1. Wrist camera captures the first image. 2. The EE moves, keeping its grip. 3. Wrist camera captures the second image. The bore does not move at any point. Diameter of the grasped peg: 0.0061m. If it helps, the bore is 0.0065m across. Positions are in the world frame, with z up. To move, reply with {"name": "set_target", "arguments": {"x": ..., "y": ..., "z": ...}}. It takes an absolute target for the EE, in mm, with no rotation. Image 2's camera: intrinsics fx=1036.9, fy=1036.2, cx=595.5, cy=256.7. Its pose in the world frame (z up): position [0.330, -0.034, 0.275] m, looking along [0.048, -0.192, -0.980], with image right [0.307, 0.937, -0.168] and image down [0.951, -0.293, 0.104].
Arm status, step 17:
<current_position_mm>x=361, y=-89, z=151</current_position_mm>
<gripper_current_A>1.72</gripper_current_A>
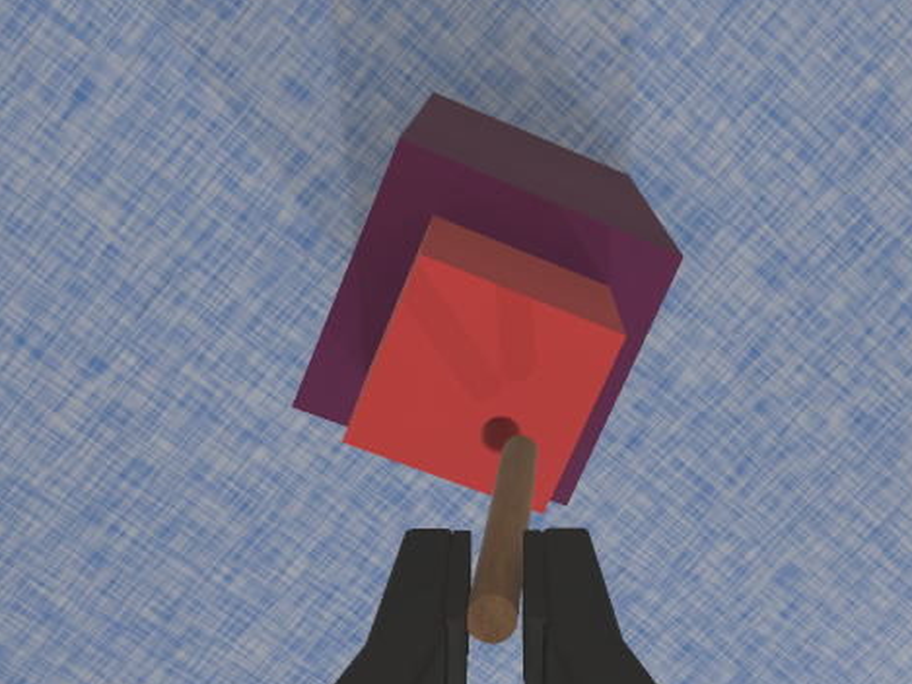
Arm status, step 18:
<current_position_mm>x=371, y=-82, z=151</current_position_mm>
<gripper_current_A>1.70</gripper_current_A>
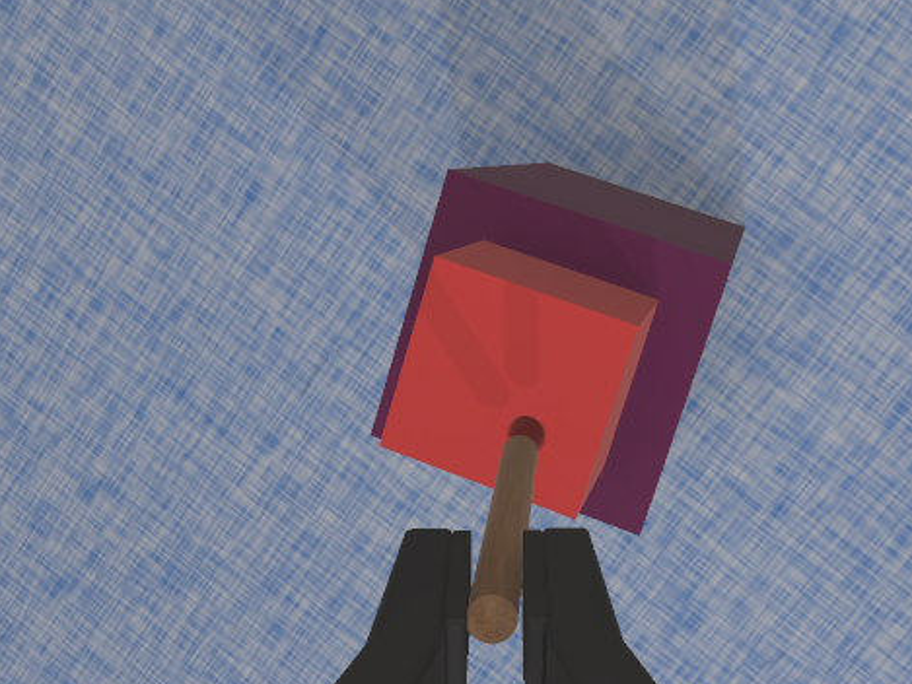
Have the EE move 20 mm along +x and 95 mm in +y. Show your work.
Now at x=371, y=-82, z=151
Move by x=20, y=95, z=0
x: 371 + 20 = 391
y: -82 + 95 = 13
z: 151 + 0 = 151
So: {"name": "set_target", "arguments": {"x": 391, "y": 13, "z": 151}}
